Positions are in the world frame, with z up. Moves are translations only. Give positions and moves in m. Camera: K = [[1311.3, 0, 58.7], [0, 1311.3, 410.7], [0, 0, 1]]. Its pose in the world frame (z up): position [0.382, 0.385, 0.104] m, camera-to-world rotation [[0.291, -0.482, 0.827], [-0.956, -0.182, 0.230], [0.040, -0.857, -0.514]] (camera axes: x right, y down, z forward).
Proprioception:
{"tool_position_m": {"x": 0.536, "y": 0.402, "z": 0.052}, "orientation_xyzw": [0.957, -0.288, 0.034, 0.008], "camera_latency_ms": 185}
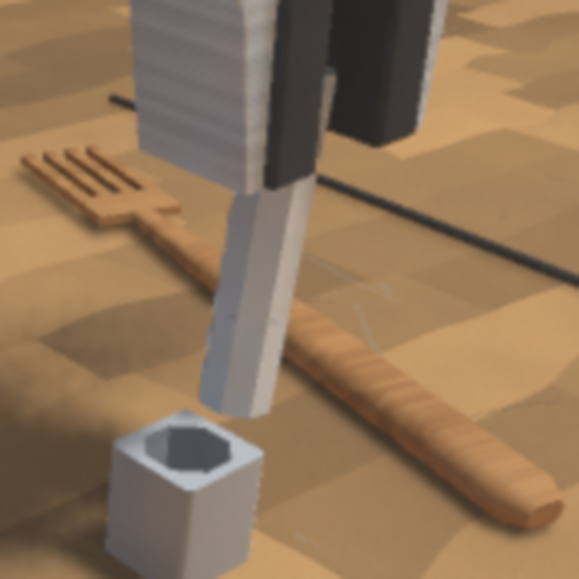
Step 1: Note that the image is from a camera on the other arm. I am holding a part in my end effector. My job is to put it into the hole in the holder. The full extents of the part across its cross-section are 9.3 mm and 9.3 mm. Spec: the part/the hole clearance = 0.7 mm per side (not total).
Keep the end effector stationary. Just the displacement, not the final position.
{"x": 0.000, "y": 0.000, "z": 0.000}
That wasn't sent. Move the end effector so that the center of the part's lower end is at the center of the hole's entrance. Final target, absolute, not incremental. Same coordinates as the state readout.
{"x": 0.523, "y": 0.405, "z": 0.051}
